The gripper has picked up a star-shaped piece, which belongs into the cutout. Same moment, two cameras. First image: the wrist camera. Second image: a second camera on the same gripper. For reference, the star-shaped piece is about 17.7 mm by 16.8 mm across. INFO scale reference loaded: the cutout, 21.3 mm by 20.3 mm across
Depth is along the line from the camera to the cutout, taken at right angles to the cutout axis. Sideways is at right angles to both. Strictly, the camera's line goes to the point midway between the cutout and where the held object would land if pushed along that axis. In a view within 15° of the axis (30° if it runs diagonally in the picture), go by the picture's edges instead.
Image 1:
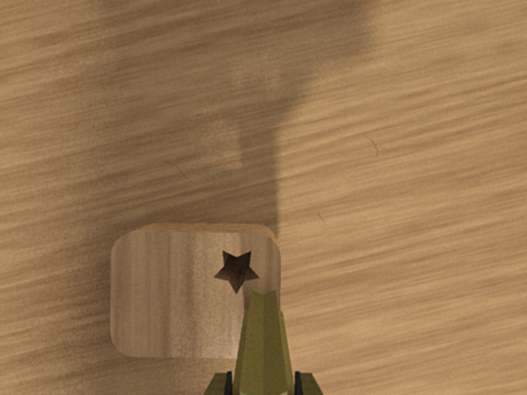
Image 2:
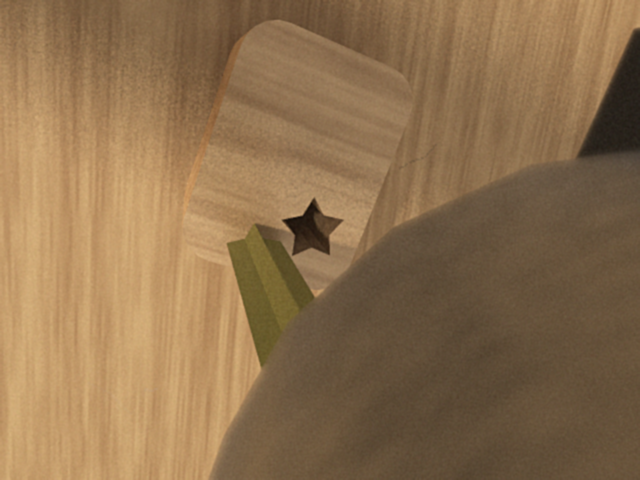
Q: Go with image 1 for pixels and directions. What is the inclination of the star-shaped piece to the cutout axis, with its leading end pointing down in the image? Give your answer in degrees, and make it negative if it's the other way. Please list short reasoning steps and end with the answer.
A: Leading end at [263, 306]
50 mm back along its center line: [263, 343]
If it were straight, that would be at [264, 345]
The difference has a component of 2.3 px up in the image
At about 2.87 px/mm, that's 2.3 / 2.87 = 0.8 mm
Its back end leans asin(0.8 / 50) = 1° that way, so its leading end points down in the image
=> +1

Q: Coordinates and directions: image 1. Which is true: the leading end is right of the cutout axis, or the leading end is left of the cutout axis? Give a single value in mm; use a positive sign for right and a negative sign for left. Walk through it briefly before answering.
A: Leading end at [263, 306], cutout at [236, 270]
Gap along the axis ≈ 0.3 mm
Pushed straight in, it lands at [263, 305]
Its miss has a component of 26.8 px right
Scale that way ≈ 2.2 px/mm
Offset = 26.8 / 2.2 = 12.2 mm
=> +12.2

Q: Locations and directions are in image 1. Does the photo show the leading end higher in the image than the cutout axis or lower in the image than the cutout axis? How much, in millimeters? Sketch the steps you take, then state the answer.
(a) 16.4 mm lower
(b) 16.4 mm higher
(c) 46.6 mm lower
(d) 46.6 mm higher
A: Leading end at [263, 306], cutout at [236, 270]
Gap along the axis ≈ 0.3 mm
Pushed straight in, it lands at [263, 305]
Its miss has a component of 35.7 px down in the image
Scale that way ≈ 2.18 px/mm
Offset = 35.7 / 2.18 = 16.4 mm
=> a

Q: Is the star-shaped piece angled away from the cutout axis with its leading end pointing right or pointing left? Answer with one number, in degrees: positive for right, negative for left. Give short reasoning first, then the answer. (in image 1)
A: Leading end at [263, 306]
50 mm back along its center line: [263, 343]
If it were straight, that would be at [264, 345]
The difference has a component of 1.1 px left
At about 2.9 px/mm, that's 1.1 / 2.9 = 0.4 mm
Its back end leans asin(0.4 / 50) = 0° that way
=> 0

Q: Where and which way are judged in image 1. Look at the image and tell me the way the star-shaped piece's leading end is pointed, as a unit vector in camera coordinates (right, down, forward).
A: [0.00, -0.02, 1.00]

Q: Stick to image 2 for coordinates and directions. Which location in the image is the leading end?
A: [253, 250]

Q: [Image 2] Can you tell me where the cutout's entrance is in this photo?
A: [312, 229]

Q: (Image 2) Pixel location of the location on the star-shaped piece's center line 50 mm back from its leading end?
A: [279, 311]

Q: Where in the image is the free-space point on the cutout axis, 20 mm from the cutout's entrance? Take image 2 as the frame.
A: [326, 247]

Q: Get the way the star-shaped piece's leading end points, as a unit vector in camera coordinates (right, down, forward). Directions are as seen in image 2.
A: [-0.24, -0.27, 0.93]

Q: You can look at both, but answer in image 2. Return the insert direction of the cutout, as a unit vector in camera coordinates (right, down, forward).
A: [-0.22, -0.28, 0.94]

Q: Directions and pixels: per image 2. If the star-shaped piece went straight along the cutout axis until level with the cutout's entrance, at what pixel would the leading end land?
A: [253, 250]
